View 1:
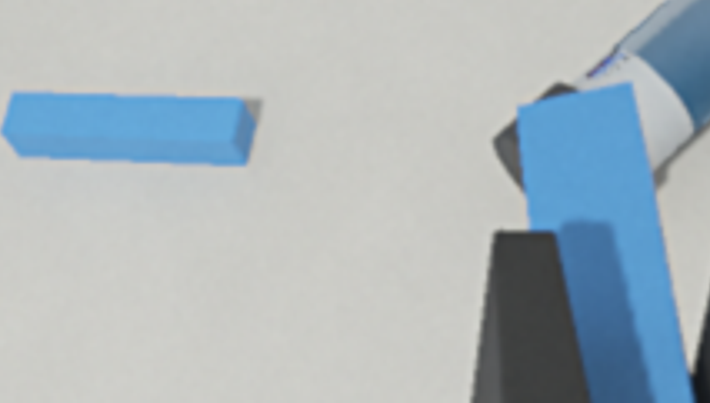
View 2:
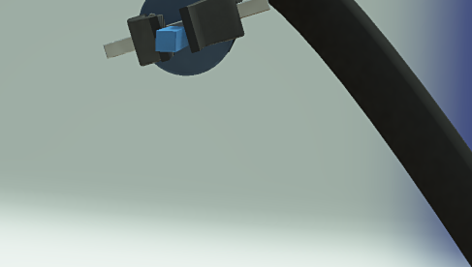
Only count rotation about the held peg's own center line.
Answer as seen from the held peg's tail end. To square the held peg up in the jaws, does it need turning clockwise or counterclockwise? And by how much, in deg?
clockwise, 19 degrees

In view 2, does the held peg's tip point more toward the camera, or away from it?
toward

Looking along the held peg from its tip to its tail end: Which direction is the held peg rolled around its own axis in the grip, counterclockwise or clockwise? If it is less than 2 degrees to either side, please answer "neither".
clockwise

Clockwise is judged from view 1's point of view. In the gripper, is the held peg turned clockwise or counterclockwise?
counterclockwise

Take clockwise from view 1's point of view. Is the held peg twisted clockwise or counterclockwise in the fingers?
counterclockwise
